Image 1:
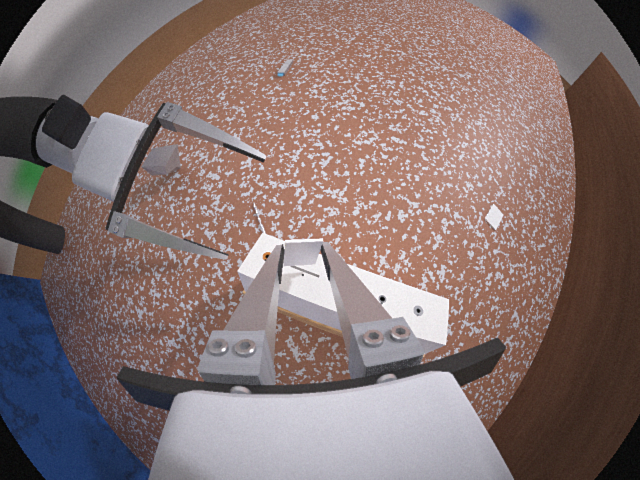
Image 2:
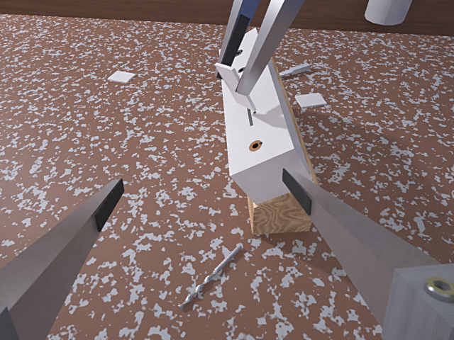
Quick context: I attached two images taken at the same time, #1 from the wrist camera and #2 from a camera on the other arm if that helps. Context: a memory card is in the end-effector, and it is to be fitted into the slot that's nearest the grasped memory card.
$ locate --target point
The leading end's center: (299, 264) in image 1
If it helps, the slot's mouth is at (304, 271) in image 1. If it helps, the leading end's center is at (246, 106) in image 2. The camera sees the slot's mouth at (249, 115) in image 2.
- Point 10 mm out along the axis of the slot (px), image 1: (305, 264)
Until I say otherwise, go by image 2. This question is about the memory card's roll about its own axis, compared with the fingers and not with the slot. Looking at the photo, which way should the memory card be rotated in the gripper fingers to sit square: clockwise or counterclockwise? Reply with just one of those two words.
clockwise
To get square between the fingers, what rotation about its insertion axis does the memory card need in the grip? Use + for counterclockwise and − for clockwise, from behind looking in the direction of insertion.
-4°
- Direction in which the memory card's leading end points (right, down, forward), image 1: [-0.18, 0.55, 0.81]
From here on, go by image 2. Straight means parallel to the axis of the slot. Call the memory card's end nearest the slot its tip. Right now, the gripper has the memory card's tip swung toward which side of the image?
Left
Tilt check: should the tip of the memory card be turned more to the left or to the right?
right
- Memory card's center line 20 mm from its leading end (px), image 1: (302, 250)
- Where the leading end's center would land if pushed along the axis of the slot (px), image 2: (253, 117)
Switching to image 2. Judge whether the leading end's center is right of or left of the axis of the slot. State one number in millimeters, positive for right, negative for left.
+1.4
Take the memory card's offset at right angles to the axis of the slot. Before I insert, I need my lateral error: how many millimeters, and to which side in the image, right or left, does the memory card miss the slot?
1.4 mm, right
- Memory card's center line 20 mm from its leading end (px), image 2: (232, 82)
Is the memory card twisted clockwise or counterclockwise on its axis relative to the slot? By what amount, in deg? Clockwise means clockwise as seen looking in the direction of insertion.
30 degrees counterclockwise
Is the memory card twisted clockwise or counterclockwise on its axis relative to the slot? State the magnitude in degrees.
30 degrees counterclockwise
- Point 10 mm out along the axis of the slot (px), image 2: (243, 105)
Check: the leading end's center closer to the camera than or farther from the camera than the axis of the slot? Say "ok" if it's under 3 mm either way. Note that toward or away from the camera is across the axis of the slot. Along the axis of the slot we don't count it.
Closer
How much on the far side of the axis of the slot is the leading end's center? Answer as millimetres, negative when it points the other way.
-4.7
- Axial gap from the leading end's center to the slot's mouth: 10.8 mm
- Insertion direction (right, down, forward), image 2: [0.50, 0.56, 0.66]
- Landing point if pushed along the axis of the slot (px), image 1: (298, 271)
